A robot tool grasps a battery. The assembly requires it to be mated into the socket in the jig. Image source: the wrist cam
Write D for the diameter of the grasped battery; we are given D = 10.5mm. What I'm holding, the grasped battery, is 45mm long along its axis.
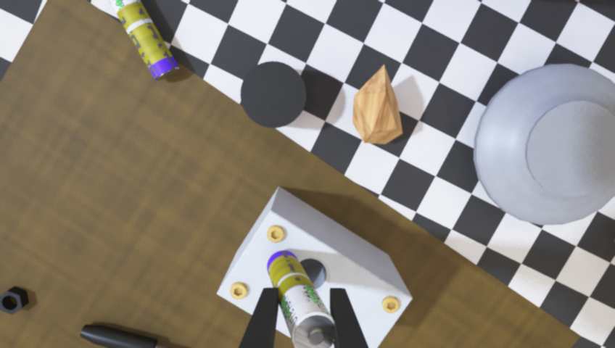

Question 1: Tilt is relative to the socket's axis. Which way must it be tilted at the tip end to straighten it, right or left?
right
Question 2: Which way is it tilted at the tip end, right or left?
left
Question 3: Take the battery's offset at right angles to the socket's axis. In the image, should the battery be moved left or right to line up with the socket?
Right
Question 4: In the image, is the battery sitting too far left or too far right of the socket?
Left
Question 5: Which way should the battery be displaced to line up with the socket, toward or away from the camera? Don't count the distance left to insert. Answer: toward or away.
away
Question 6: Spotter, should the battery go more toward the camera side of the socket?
No
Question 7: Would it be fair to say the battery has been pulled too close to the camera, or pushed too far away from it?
pulled
